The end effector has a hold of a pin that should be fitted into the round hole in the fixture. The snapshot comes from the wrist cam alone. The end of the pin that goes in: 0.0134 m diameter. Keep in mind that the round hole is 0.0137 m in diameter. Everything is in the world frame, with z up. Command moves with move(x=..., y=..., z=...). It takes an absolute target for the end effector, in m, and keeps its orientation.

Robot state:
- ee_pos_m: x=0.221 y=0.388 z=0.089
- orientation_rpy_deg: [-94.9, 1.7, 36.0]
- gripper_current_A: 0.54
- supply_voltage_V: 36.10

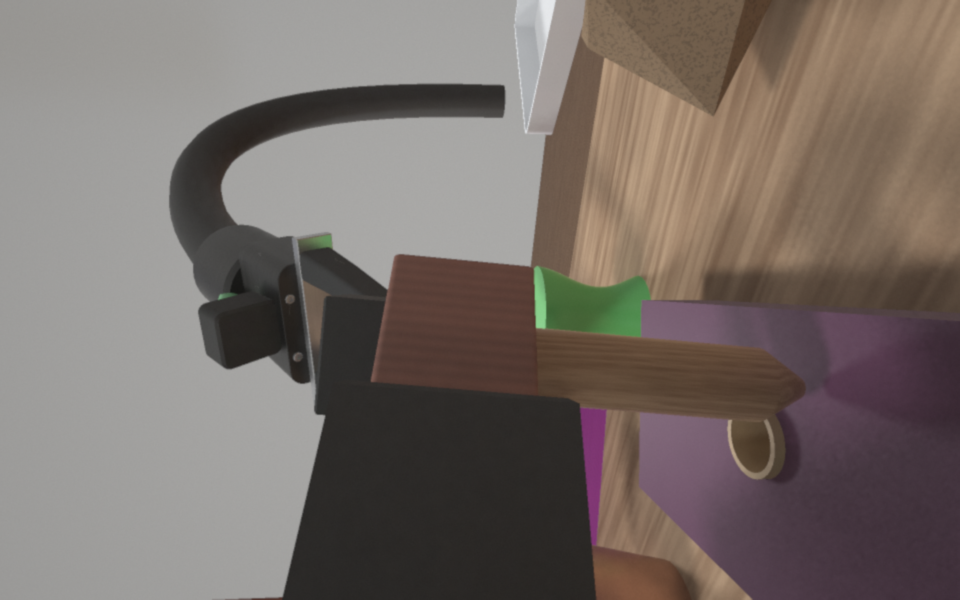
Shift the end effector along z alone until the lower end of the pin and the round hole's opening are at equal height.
move(x=0.221, y=0.388, z=0.089)

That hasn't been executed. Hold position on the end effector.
move(x=0.221, y=0.388, z=0.089)
